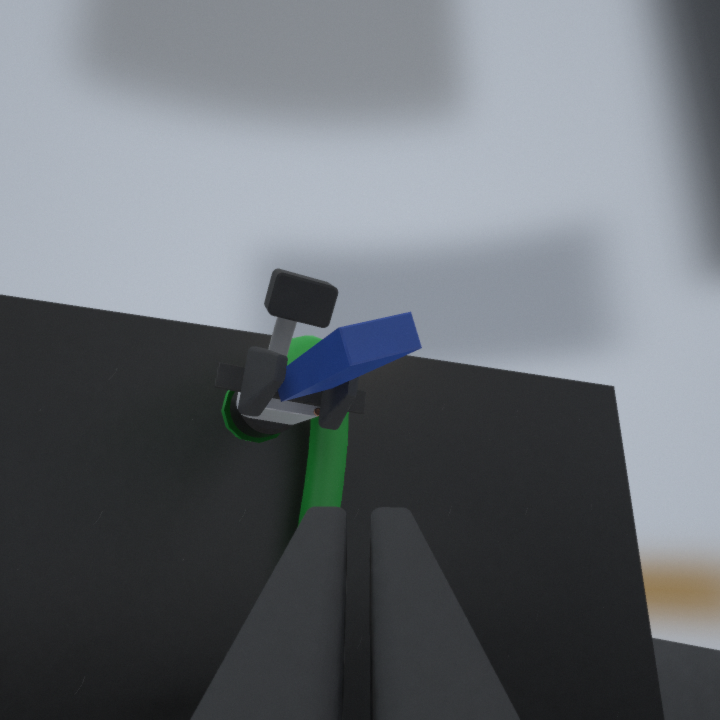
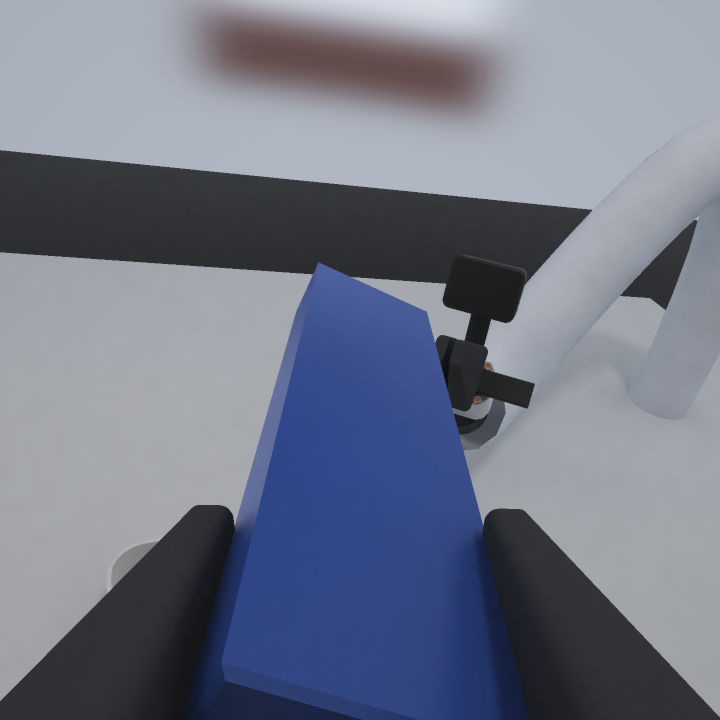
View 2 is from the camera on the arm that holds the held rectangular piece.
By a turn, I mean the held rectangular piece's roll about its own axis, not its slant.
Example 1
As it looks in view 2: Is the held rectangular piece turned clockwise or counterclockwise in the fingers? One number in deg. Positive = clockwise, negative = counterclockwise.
+25
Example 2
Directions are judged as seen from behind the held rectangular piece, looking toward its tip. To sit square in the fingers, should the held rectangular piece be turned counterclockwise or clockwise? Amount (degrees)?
counterclockwise, 25°
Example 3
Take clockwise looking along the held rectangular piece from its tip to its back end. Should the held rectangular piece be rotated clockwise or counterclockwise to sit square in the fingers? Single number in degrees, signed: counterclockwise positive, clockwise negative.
-25
